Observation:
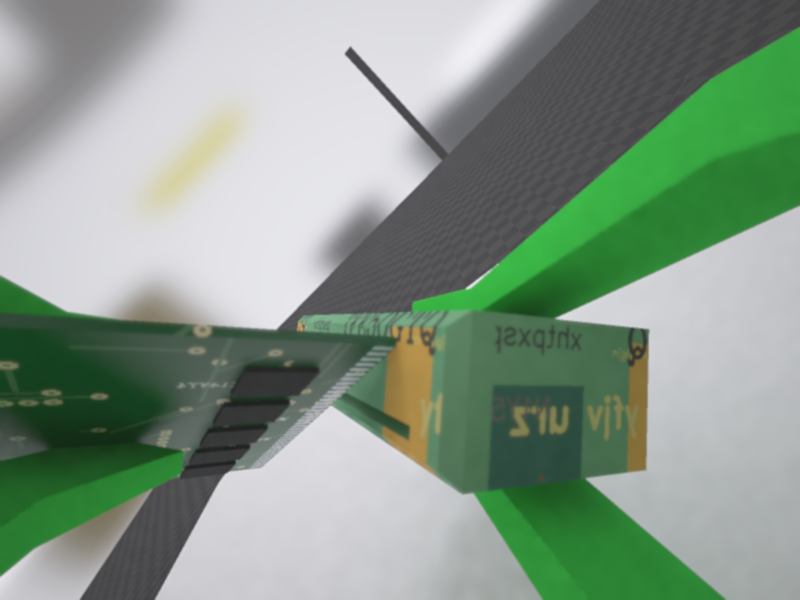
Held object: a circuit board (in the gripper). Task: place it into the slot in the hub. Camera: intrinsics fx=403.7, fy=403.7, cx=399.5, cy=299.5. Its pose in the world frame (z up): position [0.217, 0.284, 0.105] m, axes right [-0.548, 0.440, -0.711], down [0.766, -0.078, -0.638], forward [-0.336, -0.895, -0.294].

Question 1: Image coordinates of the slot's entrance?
[331, 390]
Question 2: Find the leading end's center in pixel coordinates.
[310, 421]
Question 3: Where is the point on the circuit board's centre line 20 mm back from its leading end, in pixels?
[212, 427]
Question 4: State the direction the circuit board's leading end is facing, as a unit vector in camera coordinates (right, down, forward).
[0.83, 0.10, 0.55]
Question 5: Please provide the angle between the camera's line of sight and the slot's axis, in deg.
73.0 degrees
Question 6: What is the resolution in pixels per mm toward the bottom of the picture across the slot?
4.5
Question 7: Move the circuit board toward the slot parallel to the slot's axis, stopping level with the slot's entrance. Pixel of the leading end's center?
[329, 420]
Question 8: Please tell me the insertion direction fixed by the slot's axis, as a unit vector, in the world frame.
[-0.56, 0.00, -0.83]
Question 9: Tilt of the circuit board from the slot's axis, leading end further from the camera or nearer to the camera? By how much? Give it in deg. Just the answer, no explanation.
further, 7.3 degrees
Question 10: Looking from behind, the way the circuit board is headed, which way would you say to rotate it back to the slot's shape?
Clockwise.
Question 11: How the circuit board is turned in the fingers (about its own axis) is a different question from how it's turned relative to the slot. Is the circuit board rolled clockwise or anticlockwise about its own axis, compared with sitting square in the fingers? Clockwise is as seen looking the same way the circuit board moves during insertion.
anticlockwise
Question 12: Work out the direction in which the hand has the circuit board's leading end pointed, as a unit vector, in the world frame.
[-0.56, -0.13, -0.82]
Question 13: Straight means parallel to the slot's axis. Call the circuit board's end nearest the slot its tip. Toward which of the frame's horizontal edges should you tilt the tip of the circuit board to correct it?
Toward the bottom edge
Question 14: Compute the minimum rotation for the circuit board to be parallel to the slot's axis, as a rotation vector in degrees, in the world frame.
[6, 0, -4]
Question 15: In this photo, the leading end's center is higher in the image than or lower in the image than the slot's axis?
lower
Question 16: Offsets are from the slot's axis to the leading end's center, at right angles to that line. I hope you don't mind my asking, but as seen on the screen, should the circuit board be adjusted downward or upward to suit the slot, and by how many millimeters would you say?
Upward, 6.6 mm
